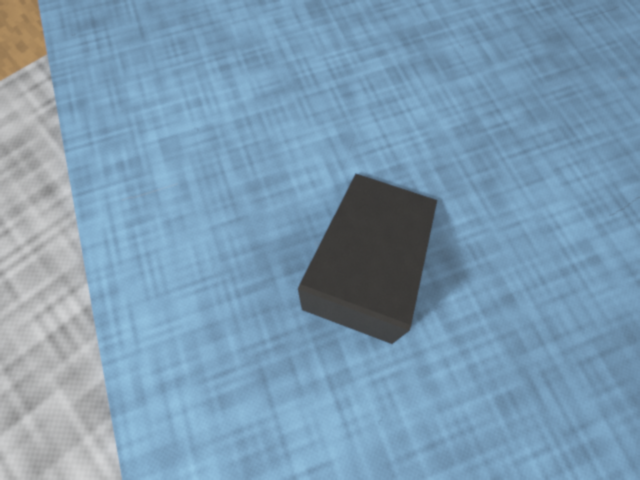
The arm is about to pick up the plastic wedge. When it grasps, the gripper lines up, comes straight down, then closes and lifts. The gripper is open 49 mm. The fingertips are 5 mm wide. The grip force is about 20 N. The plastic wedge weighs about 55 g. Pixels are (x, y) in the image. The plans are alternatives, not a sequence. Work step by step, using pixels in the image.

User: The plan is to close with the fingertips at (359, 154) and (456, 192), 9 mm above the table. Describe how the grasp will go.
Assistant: Way in: clear.
Between the pads: nothing. They close 14 mm to the side of it.
Answer: The fingers miss it, and close on air.

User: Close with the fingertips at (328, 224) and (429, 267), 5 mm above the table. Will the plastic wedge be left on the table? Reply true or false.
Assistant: Way in: clear.
The fingers overlap it by 16 mm from their tips.
Width at the pads: 41 mm
Once gripped, the pads press on it head-on.
Weight: about 55 g
Center of mass: (368, 265), 13 mm horizontally from the middle of where it's gripped
The pads can hold that.
Answer: false

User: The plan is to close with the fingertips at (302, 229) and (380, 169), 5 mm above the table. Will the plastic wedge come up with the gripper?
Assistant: Way in: clear.
The fingers overlap it by 7 mm from their tips.
They meet a corner or a slope.
That's too steep for friction to hold.
Answer: No.
